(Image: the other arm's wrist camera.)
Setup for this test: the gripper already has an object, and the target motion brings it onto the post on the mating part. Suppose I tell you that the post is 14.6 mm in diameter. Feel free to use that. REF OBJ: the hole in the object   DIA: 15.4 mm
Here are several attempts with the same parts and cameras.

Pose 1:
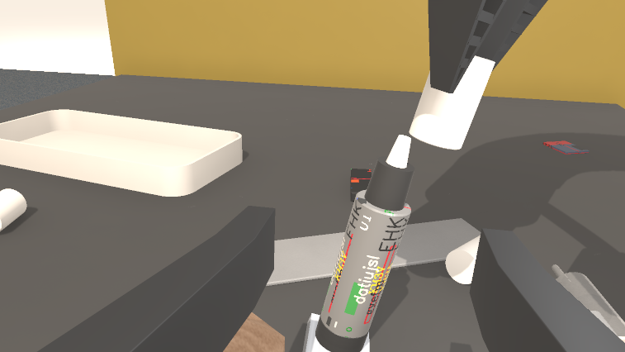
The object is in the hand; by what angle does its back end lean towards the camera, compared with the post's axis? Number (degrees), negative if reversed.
-2
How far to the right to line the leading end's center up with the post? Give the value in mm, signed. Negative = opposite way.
-10
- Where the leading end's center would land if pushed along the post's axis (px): (434,141)

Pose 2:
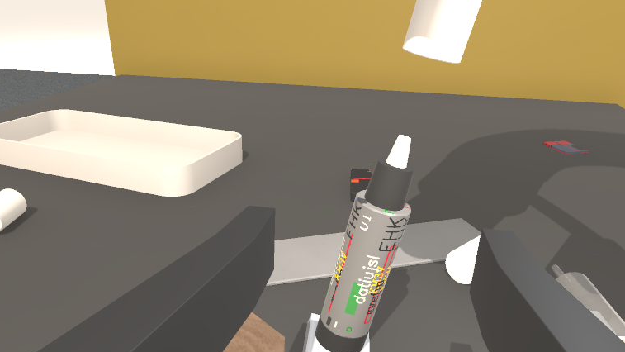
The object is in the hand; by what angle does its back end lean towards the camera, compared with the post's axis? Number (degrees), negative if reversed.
0
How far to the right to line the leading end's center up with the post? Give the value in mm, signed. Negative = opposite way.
0
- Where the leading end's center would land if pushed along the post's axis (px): (404,136)

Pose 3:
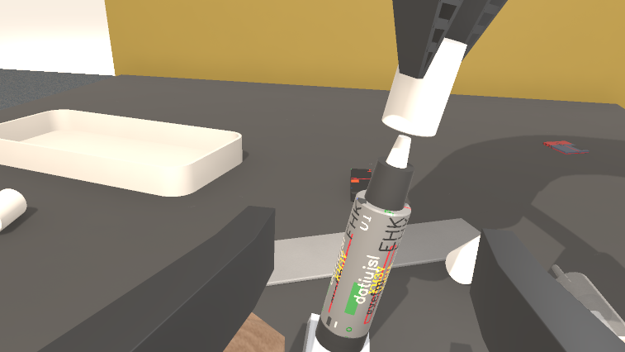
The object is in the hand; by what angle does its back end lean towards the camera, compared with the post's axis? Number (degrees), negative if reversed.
0
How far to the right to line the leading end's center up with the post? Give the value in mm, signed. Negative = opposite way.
0
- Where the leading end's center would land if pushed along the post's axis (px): (404,137)

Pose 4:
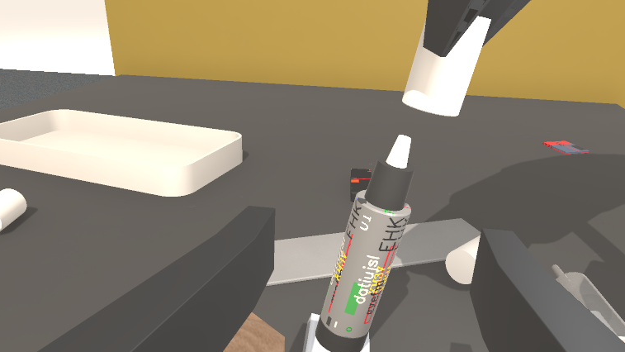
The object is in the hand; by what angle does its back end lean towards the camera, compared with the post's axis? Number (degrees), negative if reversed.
-2
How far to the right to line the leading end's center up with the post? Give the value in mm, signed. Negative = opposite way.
-5
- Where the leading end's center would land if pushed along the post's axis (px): (418,142)

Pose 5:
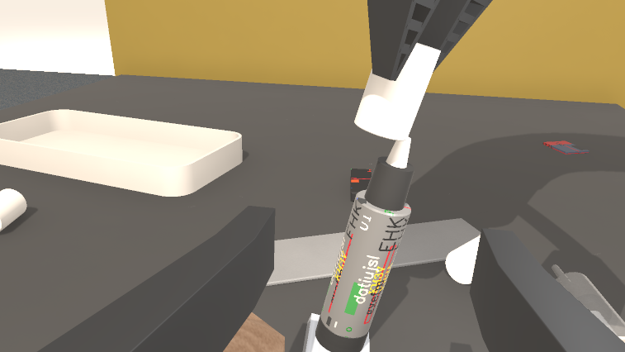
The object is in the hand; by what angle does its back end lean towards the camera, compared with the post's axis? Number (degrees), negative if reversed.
-3
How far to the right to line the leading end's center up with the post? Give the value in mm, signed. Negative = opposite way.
8
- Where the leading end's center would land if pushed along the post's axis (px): (379,132)

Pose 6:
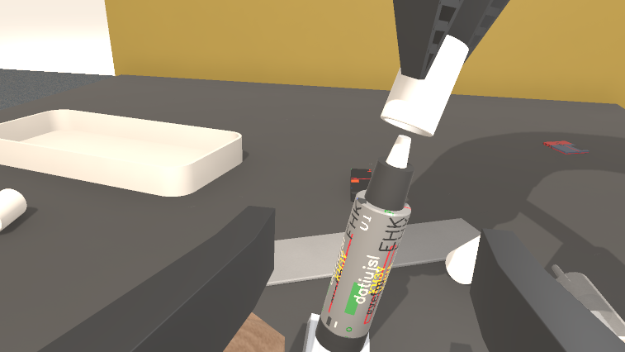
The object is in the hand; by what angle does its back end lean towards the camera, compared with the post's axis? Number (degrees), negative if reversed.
-20
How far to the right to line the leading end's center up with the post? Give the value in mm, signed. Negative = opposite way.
1
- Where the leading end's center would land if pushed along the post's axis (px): (402,137)

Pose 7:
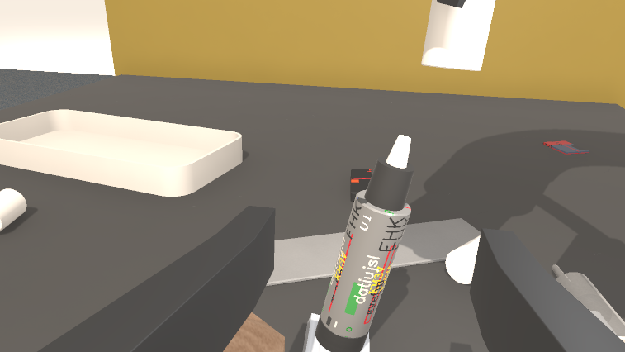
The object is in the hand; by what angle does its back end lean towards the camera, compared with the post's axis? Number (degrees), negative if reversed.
-5
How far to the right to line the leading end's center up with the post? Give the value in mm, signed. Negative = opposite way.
-7
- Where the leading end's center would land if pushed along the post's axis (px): (425,141)
